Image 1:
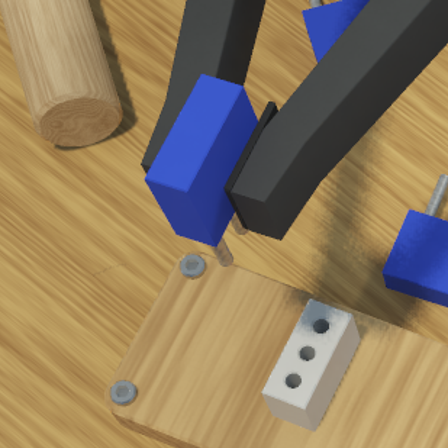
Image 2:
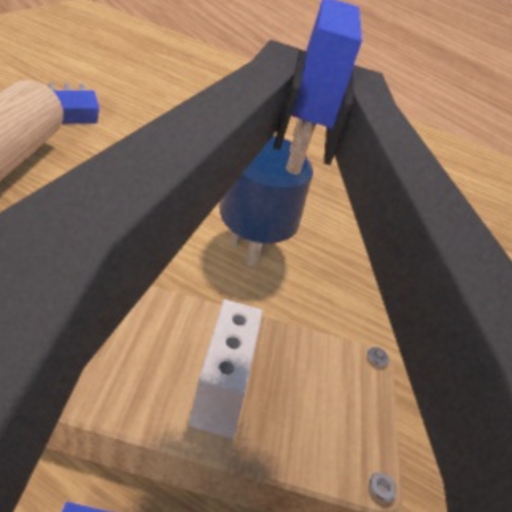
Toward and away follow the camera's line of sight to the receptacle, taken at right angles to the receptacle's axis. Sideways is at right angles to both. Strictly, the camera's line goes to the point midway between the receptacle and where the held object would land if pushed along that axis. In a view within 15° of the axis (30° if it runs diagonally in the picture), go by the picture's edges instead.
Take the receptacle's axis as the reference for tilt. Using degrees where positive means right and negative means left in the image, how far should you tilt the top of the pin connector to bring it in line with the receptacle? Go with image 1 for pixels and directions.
2°

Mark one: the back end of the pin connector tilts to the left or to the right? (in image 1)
left

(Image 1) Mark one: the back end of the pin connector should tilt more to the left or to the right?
right

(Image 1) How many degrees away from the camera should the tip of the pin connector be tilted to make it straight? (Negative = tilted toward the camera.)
3°

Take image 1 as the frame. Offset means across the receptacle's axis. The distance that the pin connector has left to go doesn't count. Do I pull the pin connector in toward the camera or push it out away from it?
Pull it in toward the camera, 3 mm.

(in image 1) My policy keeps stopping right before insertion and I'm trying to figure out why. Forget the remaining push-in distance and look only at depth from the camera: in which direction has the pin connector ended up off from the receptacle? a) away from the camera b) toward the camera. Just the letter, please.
a

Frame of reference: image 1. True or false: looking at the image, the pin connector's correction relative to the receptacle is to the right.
True

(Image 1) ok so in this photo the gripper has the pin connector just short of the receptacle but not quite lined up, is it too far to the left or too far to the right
too far to the left

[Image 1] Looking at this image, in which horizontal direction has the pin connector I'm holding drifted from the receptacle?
To the left.
